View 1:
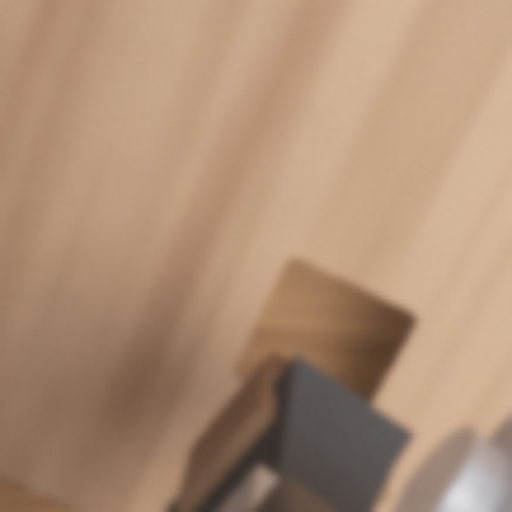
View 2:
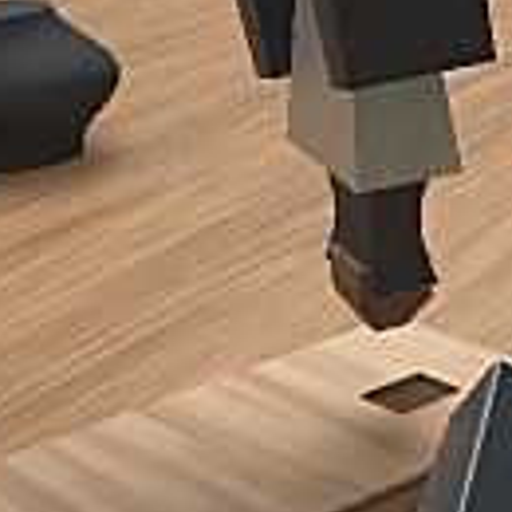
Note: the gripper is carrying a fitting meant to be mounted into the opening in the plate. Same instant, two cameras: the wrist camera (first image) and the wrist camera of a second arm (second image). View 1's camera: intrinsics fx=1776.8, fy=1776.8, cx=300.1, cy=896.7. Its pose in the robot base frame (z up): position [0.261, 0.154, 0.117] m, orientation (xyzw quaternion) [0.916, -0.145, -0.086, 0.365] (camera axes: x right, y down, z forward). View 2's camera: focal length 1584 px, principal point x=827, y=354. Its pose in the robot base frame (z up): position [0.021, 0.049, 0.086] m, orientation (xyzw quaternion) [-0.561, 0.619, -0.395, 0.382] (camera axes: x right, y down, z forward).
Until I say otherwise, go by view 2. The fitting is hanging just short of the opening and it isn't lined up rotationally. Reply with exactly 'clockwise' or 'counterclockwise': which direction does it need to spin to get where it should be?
counterclockwise
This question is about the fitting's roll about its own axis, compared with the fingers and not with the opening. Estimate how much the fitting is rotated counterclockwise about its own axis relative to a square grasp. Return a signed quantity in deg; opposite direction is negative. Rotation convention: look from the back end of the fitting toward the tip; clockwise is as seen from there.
+2
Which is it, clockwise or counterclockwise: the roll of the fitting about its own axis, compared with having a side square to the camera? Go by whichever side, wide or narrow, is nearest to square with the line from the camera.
Counterclockwise
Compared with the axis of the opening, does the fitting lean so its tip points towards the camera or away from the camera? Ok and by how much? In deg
6 degrees away
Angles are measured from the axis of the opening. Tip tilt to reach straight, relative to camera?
6° toward the camera.
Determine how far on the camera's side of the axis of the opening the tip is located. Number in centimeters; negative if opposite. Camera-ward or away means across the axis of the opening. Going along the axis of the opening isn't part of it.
+0.02
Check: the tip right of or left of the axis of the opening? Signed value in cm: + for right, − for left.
-0.22
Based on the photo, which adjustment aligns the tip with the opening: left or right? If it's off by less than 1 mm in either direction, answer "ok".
Right
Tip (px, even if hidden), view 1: x=299, y=401
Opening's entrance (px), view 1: x=324, y=346
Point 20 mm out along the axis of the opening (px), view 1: x=312, y=486
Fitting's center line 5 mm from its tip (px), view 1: x=291, y=444
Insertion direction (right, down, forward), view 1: [0.05, -0.69, 0.72]
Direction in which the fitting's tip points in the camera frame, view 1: [0.10, -0.77, 0.63]
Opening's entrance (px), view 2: x=410, y=393
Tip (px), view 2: x=384, y=322
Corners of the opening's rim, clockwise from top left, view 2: x=357, y=396, x=418, y=371, x=463, y=389, x=402, y=415
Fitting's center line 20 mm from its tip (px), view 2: x=375, y=191
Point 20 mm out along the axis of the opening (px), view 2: x=391, y=264
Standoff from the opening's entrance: 1.16 cm
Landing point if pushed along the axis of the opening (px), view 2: x=395, y=395
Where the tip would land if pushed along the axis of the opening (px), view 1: x=307, y=325
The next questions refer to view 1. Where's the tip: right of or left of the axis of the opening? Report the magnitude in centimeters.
0.15 cm left
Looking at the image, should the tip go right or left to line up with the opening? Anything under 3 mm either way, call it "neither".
neither
